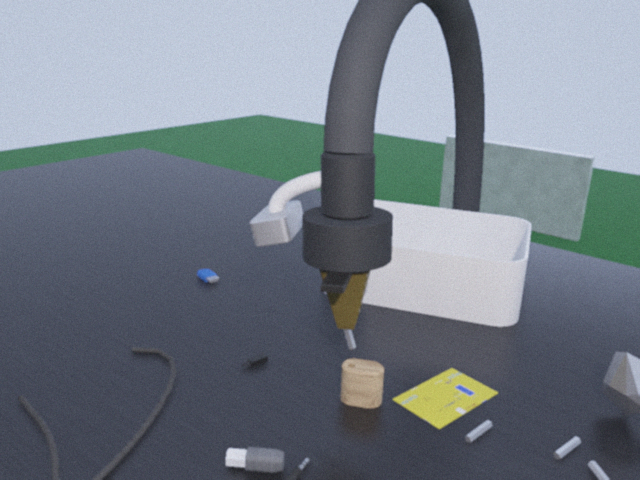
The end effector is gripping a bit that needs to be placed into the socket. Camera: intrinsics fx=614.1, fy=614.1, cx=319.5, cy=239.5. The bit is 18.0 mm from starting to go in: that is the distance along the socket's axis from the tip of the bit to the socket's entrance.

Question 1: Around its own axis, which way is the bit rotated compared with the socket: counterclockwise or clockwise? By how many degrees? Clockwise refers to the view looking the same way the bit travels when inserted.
Can't tell exactly from this view: somewhere between 18° clockwise and 40° counterclockwise. I'd look again from closer, or from another side.

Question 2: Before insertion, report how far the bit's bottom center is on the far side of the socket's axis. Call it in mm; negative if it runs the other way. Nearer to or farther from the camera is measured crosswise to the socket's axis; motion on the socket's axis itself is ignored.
0.1

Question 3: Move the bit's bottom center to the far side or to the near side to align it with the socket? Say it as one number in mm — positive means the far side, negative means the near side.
-0.1

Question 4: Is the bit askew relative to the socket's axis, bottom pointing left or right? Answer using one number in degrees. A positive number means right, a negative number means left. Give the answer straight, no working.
17

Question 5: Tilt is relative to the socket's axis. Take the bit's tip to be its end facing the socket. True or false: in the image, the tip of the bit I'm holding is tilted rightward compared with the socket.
True
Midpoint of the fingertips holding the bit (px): (346, 326)
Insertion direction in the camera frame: [-0.03, 0.94, 0.34]
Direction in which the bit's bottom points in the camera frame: [0.27, 0.94, 0.23]
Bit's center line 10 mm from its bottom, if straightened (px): (352, 337)
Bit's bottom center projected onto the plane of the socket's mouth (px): (351, 365)
